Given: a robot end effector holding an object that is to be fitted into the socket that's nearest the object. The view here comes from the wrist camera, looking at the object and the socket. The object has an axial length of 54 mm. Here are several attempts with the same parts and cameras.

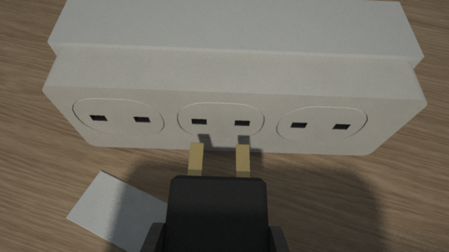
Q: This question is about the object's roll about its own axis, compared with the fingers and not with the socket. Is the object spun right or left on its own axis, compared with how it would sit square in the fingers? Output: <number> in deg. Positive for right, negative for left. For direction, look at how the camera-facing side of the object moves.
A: 0
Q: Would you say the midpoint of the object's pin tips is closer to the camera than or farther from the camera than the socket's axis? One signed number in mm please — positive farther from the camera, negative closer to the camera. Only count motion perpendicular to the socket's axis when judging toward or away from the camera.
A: 0.0
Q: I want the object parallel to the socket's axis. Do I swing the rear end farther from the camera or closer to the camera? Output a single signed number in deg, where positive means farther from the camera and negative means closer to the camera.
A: 0
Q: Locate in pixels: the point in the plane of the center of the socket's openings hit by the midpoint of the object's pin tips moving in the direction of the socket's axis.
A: [220, 122]

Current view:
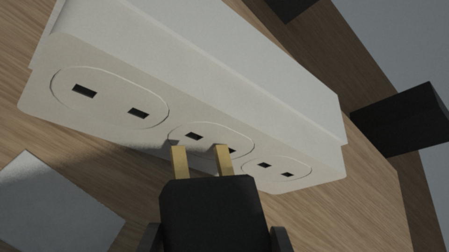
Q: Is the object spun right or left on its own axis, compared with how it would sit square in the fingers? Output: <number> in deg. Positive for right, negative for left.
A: +19
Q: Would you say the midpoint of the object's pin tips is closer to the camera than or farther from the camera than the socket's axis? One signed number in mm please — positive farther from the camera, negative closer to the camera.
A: -2.7
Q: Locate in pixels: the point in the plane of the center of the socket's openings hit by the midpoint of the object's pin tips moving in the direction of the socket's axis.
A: [199, 140]

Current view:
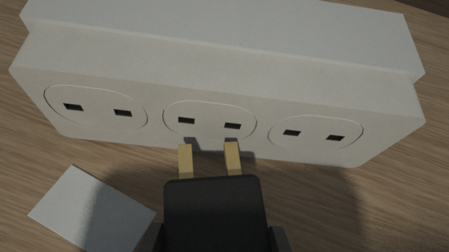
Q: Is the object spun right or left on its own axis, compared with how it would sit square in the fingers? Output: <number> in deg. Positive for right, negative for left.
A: +5
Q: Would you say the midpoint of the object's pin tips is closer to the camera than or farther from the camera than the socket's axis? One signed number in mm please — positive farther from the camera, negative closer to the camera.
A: +7.6
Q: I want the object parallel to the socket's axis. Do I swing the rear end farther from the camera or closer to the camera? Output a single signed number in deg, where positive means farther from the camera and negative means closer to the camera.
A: 0
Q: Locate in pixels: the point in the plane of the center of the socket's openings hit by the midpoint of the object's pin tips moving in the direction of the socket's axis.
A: [208, 130]
